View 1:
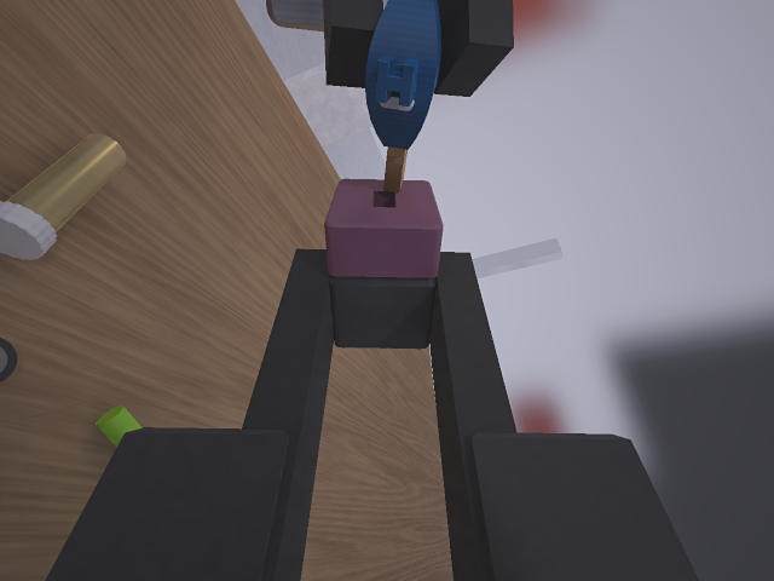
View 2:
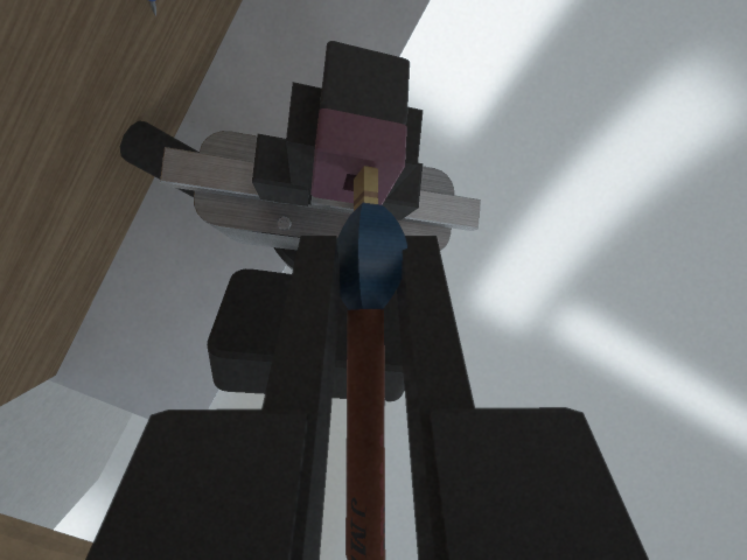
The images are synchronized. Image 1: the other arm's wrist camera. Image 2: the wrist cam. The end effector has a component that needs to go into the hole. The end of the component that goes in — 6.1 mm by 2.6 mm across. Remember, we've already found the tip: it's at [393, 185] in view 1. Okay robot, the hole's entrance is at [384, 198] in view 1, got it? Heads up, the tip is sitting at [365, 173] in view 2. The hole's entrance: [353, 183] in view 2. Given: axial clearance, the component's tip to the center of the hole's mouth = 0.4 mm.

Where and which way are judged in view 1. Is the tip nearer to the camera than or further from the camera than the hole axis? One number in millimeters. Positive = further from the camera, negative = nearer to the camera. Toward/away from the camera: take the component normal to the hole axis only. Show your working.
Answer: View 1: tip at [393, 185], hole at [384, 198]
View 2: tip at [365, 173], hole at [353, 183]
Let g be the gap along the axis, d the offset away from view 1's camera, and s the offset to the right in view 1
s ≈ 1.4 mm
In view 1 it looks 2.2 mm out along the axis: 0.94 g + 0.35 d = 2.2
In view 2 it looks -2.0 mm out along the axis: 0.89 g - 0.45 d + 0.06 s = -2.0
Solving: g = 0.4 mm, d = 5.3 mm
=> +5.3

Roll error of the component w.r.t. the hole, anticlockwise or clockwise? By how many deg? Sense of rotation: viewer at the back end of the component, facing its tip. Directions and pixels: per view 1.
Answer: clockwise, 9°

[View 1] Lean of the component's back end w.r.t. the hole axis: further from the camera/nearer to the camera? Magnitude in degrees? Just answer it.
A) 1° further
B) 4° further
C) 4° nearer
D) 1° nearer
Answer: C

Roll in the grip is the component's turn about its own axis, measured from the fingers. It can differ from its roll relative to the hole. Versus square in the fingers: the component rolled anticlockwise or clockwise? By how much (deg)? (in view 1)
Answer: clockwise, 20°

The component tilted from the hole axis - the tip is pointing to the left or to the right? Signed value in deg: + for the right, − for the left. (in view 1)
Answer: -5

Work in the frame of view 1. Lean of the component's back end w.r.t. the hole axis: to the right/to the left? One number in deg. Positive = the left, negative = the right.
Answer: -5
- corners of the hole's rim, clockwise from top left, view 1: [373, 190], [395, 191], [396, 207], [372, 207]
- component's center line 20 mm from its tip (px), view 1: [411, 40]
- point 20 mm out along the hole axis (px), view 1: [387, 42]
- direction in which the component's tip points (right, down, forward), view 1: [-0.11, 0.78, 0.62]
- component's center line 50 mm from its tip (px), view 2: [365, 453]
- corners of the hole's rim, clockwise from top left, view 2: [346, 173], [364, 176], [358, 192], [342, 189]
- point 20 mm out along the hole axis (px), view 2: [344, 279]
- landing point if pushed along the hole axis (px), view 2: [365, 171]
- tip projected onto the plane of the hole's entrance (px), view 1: [393, 187]

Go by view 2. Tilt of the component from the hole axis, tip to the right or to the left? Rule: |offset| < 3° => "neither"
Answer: left

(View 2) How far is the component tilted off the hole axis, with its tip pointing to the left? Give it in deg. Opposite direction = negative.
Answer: +4
